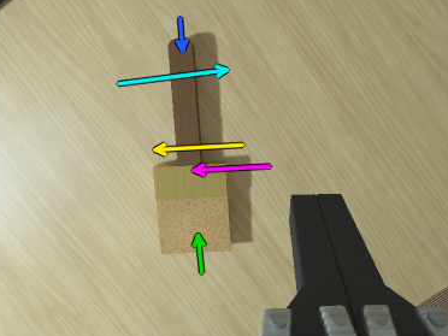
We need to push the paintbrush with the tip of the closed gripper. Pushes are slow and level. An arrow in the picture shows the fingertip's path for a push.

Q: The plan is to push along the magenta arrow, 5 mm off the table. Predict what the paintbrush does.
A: It slides along with almost no turn.

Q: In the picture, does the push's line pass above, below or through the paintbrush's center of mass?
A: Through it

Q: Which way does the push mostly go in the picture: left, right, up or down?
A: left

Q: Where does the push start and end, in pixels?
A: From [269, 166] to [194, 170]
